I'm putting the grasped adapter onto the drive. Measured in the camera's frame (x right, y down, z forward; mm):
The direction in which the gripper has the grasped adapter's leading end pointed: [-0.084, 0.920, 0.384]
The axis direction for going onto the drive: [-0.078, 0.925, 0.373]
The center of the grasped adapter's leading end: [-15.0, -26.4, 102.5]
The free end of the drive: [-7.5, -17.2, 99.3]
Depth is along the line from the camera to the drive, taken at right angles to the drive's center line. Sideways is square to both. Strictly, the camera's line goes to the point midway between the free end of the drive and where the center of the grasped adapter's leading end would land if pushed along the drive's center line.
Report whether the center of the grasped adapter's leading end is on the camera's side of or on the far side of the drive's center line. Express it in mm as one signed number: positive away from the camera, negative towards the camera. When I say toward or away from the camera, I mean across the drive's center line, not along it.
7
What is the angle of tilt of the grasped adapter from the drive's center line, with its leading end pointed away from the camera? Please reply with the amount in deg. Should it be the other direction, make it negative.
1
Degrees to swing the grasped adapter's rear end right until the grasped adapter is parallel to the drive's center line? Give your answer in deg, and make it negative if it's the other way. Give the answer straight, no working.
0
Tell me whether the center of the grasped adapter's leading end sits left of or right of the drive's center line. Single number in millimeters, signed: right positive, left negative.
-7
